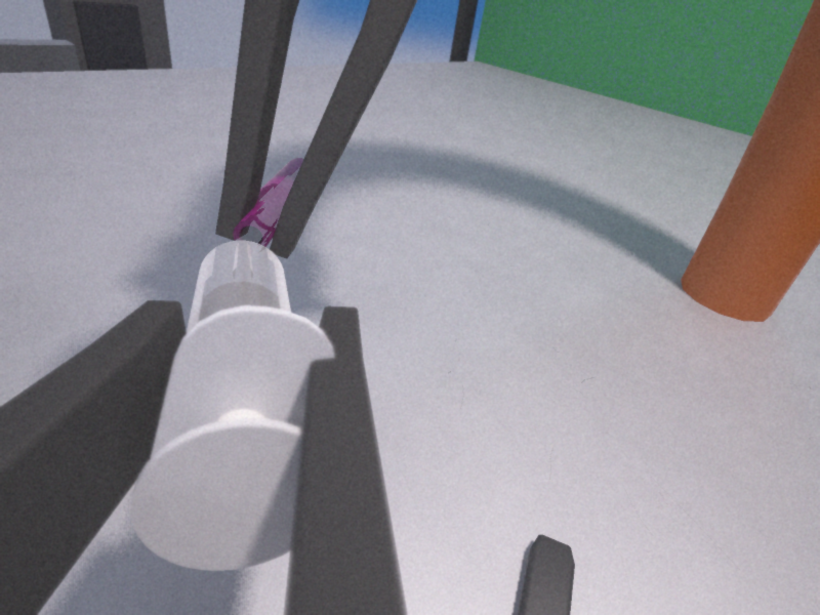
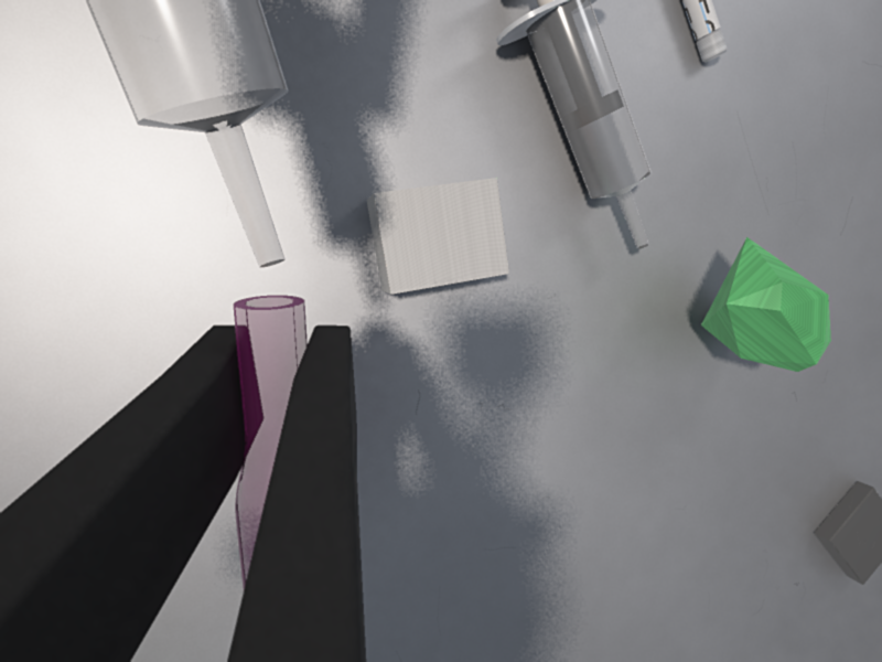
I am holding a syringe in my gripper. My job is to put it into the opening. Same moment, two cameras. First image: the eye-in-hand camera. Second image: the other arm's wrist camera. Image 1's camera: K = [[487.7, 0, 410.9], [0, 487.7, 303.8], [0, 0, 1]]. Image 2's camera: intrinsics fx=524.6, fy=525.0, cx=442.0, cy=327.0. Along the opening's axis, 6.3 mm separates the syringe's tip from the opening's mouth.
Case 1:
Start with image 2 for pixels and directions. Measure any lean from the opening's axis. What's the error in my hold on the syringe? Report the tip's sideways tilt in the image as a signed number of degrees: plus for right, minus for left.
15°
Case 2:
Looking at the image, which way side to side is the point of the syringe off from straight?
Right
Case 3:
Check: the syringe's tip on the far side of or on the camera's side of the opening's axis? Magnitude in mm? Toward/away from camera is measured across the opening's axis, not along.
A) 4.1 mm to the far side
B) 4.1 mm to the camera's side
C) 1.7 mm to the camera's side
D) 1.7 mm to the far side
D
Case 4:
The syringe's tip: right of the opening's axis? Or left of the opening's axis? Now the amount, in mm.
right, 0.9 mm
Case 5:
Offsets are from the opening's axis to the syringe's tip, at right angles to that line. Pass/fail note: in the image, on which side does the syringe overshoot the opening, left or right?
Right
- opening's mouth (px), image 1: (250, 237)
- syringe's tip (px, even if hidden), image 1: (243, 248)
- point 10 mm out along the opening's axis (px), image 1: (242, 247)
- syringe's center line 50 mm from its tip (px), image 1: (242, 321)
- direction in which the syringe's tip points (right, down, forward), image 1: [-0.29, -0.44, 0.85]
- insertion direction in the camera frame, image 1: [-0.03, -0.45, 0.89]
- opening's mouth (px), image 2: (269, 302)
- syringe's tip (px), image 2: (272, 263)
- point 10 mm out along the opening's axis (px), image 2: (265, 242)
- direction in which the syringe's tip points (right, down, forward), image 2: [0.23, 0.91, 0.35]
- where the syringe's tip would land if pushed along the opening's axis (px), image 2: (274, 299)
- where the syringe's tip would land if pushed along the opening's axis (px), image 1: (248, 241)
